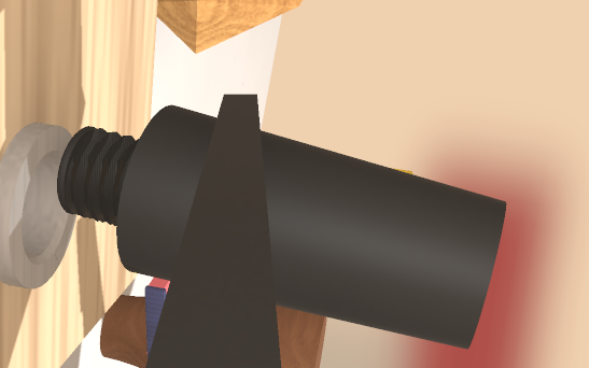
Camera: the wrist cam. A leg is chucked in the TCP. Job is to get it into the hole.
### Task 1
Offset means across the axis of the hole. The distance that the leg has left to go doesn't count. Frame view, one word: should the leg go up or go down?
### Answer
down

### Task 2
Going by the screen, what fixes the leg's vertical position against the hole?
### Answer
Bring it lower

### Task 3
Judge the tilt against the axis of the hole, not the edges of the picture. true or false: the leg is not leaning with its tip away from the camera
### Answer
false

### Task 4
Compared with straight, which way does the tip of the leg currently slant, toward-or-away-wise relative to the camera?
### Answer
Away from the camera

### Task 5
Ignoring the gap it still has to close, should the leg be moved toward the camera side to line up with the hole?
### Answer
Yes

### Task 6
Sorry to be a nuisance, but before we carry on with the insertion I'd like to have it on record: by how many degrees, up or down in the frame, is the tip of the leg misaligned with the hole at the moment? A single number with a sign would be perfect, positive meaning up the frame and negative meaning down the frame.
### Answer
+5.1°

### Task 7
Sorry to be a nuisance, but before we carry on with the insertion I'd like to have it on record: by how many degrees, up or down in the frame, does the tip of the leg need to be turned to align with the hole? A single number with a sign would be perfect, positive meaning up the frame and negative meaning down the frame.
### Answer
-5.1°

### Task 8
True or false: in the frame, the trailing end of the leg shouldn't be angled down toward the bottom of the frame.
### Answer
True
